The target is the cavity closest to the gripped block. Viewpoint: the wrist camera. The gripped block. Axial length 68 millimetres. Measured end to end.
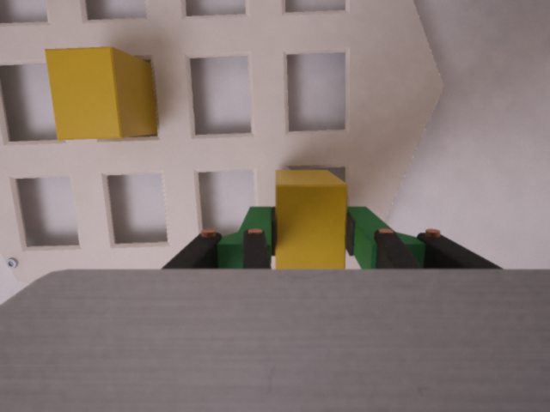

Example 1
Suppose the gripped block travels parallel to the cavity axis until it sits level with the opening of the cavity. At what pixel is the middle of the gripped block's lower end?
[300, 201]

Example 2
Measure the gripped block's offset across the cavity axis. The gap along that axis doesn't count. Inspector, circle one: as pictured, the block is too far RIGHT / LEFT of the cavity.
Left

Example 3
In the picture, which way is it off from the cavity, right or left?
left

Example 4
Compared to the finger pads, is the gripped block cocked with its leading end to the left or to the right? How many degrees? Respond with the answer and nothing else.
0.0 degrees

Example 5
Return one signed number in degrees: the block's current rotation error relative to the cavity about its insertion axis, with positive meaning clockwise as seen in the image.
2.0

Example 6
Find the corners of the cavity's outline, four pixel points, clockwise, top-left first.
[289, 169], [345, 167], [345, 237], [291, 239]

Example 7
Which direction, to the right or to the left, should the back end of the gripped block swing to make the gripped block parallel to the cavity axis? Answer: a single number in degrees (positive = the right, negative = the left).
0.0

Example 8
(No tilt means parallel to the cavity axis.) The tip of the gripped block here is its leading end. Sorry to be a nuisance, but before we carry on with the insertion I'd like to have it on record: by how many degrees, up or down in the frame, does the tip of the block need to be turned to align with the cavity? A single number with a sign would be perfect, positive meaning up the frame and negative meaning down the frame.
+2.1°

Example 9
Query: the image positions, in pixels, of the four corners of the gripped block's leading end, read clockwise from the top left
[276, 171], [325, 171], [324, 235], [276, 235]

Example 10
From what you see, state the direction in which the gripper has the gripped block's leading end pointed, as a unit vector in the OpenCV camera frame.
[0.00, -0.17, 0.98]

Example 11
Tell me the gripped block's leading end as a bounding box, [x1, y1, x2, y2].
[276, 171, 325, 235]

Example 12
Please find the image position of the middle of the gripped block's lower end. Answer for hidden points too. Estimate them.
[300, 203]

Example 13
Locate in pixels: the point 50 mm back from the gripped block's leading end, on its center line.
[307, 222]

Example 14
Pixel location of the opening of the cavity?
[318, 203]

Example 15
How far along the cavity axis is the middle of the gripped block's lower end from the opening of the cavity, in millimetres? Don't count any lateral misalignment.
Hard to tell when looking along the axis: roughly 0 to 22 mm. A look from the side would settle it.
